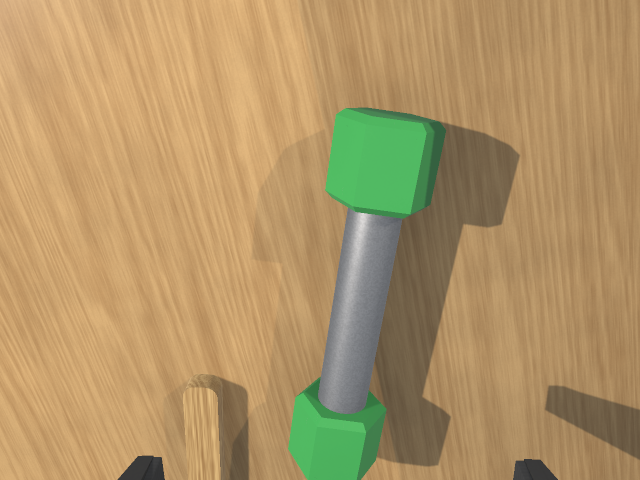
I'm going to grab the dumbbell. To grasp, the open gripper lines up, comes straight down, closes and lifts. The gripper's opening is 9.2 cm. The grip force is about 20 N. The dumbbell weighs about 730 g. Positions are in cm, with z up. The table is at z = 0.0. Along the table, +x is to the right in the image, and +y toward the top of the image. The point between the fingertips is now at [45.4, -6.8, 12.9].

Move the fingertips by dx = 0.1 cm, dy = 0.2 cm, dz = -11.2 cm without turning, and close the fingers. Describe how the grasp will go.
It's held firmly, and lifts cleanly.
